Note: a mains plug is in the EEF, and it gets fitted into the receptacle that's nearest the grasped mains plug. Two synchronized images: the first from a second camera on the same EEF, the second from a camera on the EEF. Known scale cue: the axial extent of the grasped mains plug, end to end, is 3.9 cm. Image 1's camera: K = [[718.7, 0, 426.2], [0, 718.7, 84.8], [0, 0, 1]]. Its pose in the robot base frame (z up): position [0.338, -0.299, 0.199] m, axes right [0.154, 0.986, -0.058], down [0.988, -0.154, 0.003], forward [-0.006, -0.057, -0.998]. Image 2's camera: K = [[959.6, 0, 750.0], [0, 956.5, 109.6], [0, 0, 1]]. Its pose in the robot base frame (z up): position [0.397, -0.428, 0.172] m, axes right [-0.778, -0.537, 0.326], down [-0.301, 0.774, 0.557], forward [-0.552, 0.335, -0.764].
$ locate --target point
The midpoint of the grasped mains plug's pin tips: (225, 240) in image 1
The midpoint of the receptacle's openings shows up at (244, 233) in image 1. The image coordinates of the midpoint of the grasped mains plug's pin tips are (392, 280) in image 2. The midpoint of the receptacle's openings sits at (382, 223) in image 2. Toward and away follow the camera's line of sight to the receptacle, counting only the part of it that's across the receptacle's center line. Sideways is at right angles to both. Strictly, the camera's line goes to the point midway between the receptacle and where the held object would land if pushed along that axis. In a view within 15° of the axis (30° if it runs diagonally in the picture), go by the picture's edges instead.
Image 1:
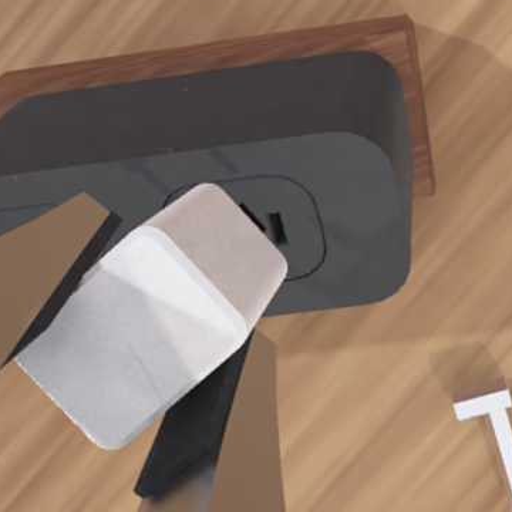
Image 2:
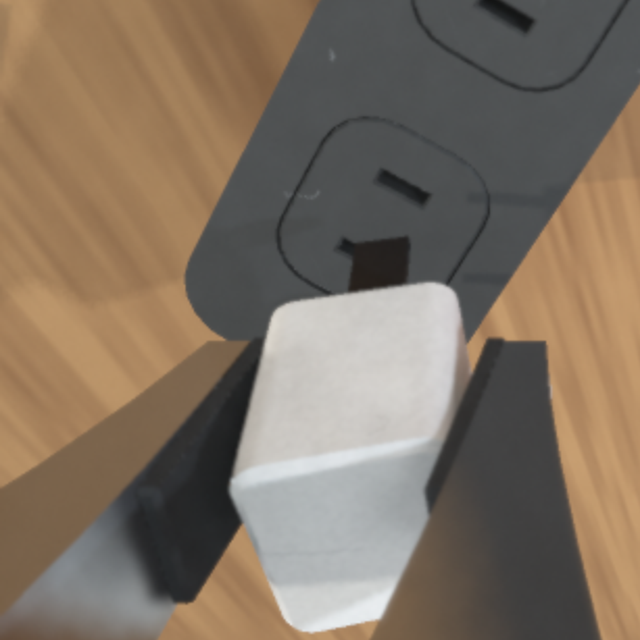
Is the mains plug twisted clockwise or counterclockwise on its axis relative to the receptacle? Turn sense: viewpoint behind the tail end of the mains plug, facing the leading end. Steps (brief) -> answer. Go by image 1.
Across its leading end, its midline runs from (213, 227) to (238, 253)
Matched to the receptacle, that would run from (222, 223) to (228, 257)
So it's rolled about 33° counterclockwise
Answer: Counterclockwise
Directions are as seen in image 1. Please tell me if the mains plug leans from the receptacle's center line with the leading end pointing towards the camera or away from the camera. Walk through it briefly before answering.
Leading end at (225, 240)
30 mm back along its center line: (154, 313)
If it were straight, that would be at (169, 370)
The difference has a component of 41.3 px towards the camera
At about 5.67 px/mm, that's 41.3 / 5.67 = 7.3 mm
Its tail end leans asin(7.3 / 30) = 14° that way, so its leading end points away from the camera
Answer: Away
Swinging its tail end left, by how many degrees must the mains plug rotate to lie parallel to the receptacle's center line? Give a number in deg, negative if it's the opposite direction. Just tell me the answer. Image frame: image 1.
-9
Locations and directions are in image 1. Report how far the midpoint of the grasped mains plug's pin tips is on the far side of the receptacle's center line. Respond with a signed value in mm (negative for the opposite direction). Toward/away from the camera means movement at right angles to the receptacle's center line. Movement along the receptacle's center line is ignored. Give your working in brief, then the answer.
Image 1: leading end at (225, 240), receptacle at (244, 233)
Image 2: leading end at (392, 280), receptacle at (382, 223)
Let g be the gap along the axis, d the offset away from image 1's camera, and s the offset to the right in image 1
s ≈ -2.7 mm
In image 1 it looks 2.1 mm out along the axis: 0.6 g + 0.8 d + 0.01 s = 2.1
In image 2 it looks 5.4 mm out along the axis: 0.58 g - 0.39 d + 0.71 s = 5.4
Solving: g = 9.6 mm, d = -4.5 mm
Answer: -4.5
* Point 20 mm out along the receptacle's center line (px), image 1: (216, 304)
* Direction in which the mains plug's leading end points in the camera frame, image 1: [0.04, -0.11, 0.99]
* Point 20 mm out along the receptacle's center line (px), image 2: (322, 307)
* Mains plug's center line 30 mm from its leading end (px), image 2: (372, 473)
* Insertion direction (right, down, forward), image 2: [0.00, -0.39, 0.92]
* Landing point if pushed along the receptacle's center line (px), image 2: (416, 242)
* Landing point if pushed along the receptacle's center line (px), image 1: (238, 210)
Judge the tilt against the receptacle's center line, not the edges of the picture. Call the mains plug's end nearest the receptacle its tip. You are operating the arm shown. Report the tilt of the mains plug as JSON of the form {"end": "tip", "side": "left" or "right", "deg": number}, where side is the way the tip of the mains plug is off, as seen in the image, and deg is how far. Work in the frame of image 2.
{"end": "tip", "side": "left", "deg": 17}
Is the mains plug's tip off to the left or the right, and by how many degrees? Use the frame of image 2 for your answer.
The left, 17°
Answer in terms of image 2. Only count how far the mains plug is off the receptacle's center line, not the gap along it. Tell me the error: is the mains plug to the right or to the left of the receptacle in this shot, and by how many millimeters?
To the right, 5.2 millimeters
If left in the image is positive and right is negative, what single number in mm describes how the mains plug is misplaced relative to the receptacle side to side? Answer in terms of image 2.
-5.2 mm
